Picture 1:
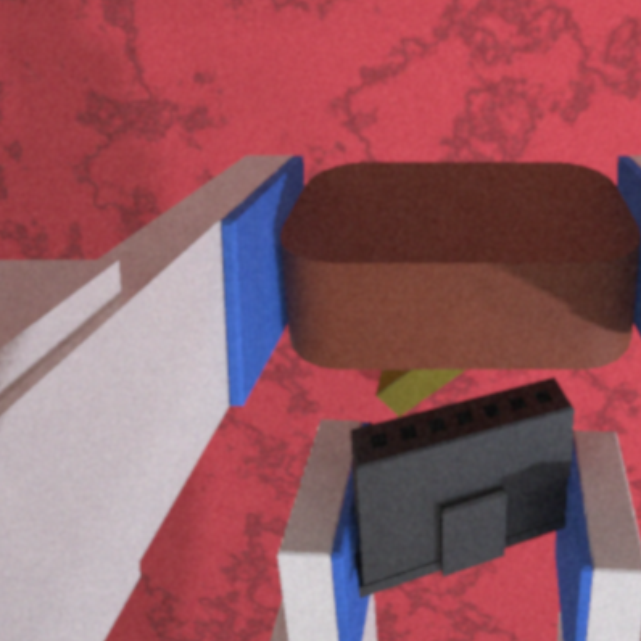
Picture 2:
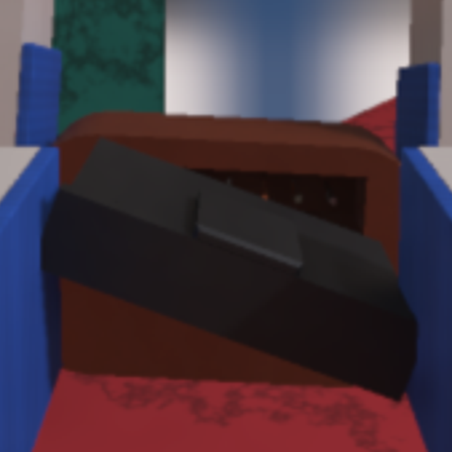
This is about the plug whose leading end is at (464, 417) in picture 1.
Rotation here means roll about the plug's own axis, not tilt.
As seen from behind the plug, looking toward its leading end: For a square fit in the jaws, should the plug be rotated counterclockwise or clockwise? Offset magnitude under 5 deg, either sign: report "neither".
counterclockwise
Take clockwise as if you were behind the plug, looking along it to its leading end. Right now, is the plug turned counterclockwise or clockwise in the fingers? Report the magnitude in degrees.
21 deg clockwise
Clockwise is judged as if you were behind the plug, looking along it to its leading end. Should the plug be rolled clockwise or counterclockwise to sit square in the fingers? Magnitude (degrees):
21 deg counterclockwise
